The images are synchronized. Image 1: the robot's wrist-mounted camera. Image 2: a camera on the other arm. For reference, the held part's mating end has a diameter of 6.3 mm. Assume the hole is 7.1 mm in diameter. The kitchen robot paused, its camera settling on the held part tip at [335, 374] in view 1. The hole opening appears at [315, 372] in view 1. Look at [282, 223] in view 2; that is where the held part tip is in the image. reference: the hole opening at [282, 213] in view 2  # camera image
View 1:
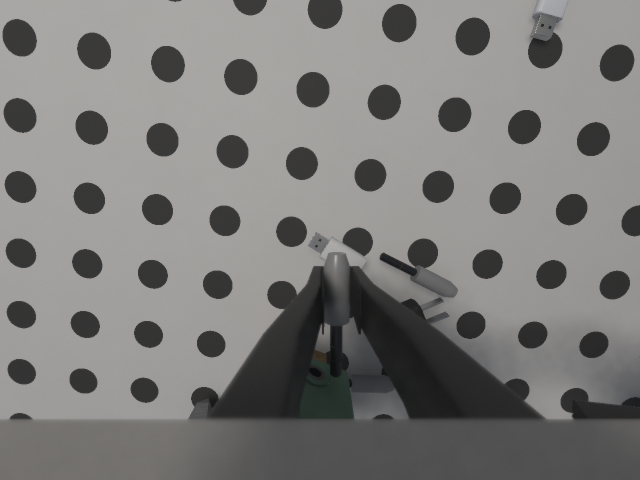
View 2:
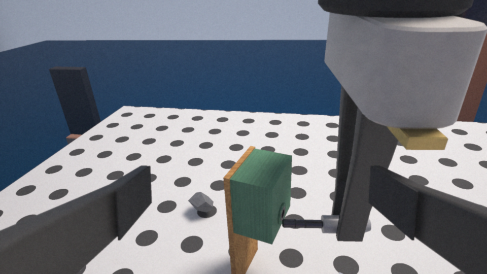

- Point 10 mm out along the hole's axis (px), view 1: [322, 355]
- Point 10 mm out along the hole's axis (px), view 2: [295, 216]
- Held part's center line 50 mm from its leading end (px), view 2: [349, 224]
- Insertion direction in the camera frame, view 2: [-0.91, -0.16, 0.38]
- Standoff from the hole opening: 2.8 mm
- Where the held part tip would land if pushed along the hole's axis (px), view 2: [278, 222]
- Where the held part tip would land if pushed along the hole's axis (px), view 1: [333, 379]
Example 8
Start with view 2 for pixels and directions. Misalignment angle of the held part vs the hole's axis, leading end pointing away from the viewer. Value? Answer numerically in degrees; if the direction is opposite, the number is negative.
-17
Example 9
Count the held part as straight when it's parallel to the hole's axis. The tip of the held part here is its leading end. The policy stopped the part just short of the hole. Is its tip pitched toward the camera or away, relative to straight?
Its tip is pitched toward the camera.
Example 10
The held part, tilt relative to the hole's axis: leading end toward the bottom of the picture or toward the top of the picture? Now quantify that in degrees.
Down, 14 degrees
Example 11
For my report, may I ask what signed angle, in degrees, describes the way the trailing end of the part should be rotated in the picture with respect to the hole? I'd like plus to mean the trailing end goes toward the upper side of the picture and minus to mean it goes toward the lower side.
-14°
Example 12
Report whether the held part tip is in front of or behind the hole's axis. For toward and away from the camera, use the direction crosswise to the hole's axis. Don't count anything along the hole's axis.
In front
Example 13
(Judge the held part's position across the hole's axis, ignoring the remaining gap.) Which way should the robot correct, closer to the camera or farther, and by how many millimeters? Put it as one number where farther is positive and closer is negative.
+7.8 mm
